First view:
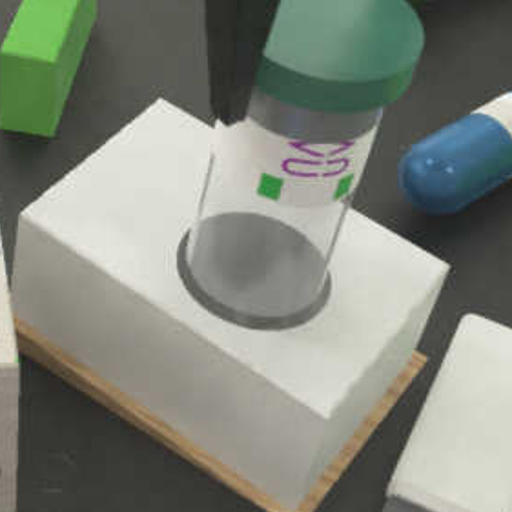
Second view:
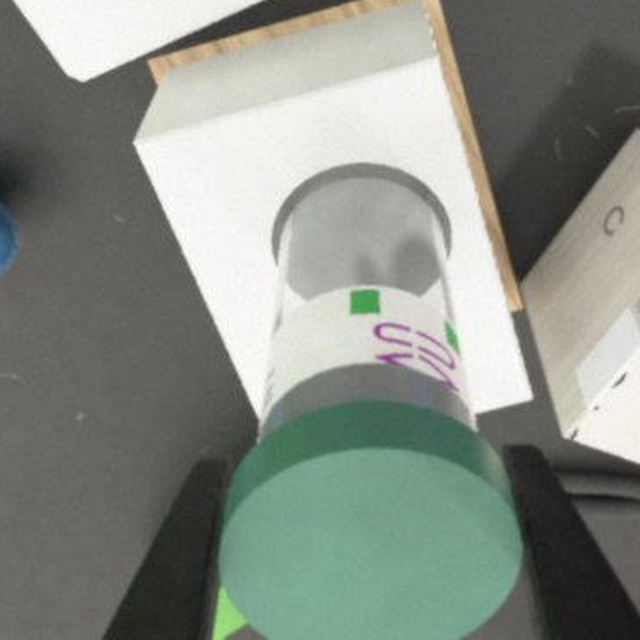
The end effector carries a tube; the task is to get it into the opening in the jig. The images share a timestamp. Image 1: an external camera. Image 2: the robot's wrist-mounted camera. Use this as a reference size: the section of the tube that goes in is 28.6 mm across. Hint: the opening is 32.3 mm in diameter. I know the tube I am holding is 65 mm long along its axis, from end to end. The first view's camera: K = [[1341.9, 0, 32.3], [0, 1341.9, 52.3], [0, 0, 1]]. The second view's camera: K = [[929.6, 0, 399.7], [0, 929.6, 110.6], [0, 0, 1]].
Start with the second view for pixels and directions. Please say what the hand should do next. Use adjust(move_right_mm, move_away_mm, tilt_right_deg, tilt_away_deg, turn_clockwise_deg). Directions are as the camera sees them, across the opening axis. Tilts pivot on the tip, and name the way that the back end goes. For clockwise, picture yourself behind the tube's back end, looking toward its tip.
adjust(0.0, 0.0, 0, 0, 0)
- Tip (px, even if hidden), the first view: (254, 265)
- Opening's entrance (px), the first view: (253, 268)
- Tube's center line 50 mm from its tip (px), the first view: (307, 81)
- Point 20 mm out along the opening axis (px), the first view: (273, 201)
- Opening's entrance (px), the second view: (362, 242)
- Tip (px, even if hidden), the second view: (362, 245)
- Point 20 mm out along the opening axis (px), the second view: (364, 312)
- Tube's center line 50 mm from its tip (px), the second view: (368, 462)
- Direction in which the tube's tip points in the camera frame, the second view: [-0.05, -0.42, 0.91]
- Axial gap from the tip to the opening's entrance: 1 mm
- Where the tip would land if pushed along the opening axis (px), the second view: (362, 242)
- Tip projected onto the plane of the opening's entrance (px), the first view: (253, 268)
